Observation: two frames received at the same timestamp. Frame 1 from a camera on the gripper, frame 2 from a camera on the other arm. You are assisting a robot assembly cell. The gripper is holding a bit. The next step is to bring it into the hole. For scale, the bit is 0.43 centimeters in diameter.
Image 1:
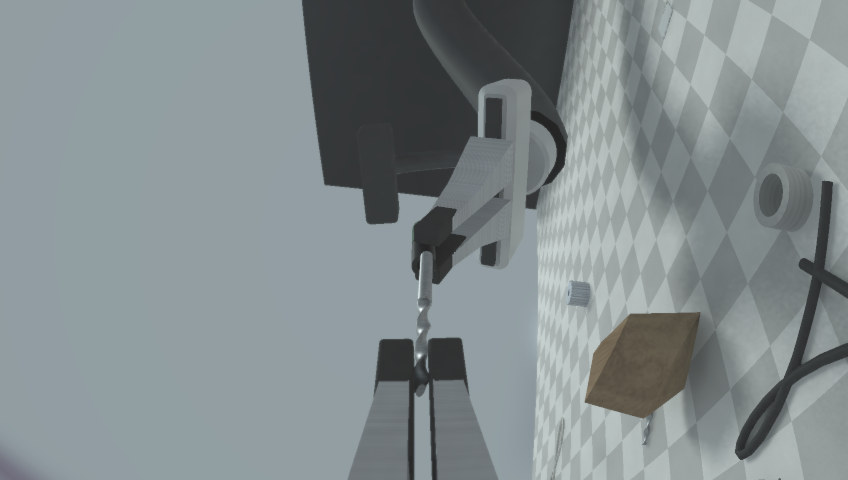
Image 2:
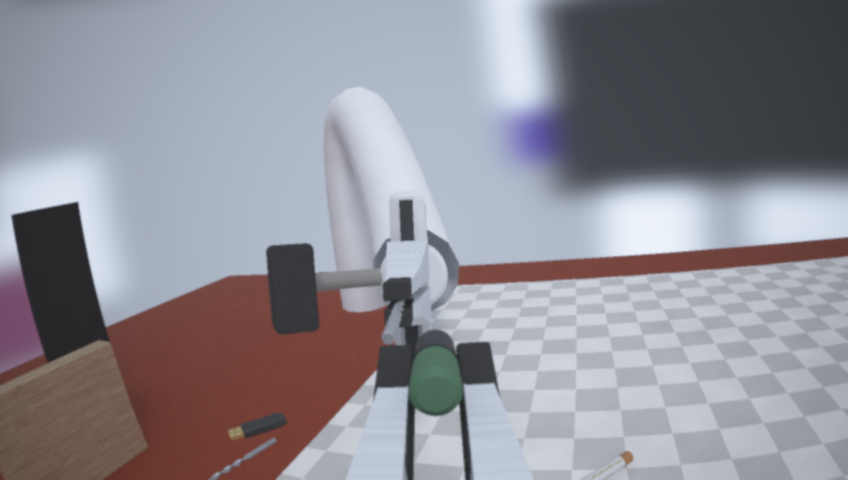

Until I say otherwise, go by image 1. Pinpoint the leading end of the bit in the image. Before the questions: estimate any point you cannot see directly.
(426, 255)
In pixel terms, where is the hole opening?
(423, 266)
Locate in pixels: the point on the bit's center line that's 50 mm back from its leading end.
(422, 340)
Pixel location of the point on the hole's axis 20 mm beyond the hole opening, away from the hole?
(424, 292)
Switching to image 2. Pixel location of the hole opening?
(435, 347)
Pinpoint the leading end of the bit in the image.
(388, 338)
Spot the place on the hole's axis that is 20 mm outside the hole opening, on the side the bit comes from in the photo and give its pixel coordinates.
(435, 332)
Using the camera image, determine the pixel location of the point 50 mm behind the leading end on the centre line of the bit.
(398, 308)
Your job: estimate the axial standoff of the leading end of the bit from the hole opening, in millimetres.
19 mm
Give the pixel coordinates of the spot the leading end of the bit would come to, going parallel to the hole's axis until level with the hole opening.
(381, 352)
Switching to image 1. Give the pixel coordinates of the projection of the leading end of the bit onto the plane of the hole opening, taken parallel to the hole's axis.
(425, 234)
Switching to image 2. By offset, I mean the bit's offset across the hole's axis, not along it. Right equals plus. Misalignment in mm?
-15 mm
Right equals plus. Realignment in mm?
15 mm
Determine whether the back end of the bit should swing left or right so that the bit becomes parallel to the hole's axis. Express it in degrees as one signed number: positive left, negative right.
-0.8
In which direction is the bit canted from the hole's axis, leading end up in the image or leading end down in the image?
Down
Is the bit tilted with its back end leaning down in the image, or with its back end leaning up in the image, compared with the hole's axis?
Up
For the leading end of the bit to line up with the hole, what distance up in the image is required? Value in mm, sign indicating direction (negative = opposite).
+2
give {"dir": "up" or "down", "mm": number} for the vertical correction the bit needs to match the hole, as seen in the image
{"dir": "up", "mm": 2}
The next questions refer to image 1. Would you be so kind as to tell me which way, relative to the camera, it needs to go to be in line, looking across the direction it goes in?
Away from the camera
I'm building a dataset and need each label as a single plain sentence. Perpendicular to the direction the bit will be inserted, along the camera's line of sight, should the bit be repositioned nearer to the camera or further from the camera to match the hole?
It should be repositioned further from the camera.
